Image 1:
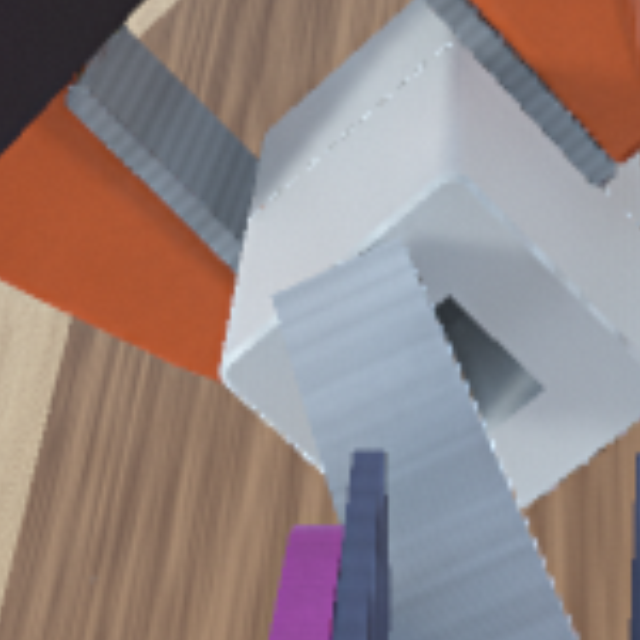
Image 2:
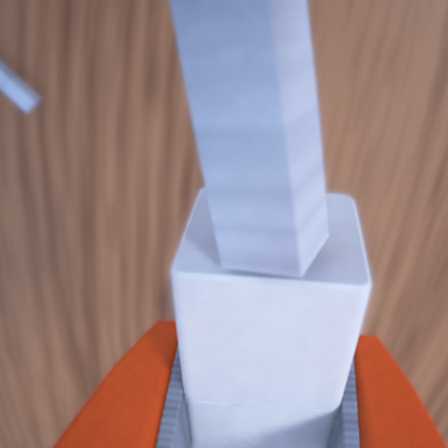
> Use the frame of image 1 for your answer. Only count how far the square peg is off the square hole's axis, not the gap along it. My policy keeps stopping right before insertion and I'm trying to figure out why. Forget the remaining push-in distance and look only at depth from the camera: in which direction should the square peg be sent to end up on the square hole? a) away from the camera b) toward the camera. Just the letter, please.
a

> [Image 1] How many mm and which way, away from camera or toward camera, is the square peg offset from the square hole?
4 mm toward the camera.

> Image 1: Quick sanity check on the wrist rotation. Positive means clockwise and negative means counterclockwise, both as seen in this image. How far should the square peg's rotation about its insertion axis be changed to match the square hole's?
-21°

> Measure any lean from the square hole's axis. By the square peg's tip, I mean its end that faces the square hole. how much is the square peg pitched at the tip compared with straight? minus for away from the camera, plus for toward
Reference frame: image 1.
-5°

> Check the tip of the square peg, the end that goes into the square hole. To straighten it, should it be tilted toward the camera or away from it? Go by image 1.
Toward the camera

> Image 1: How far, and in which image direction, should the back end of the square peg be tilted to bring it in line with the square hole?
11° to the left

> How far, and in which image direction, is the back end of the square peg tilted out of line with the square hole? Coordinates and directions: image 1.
11° to the right

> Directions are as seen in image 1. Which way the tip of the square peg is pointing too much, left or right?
It points too much to the left.

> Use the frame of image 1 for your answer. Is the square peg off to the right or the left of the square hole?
It's off to the left.
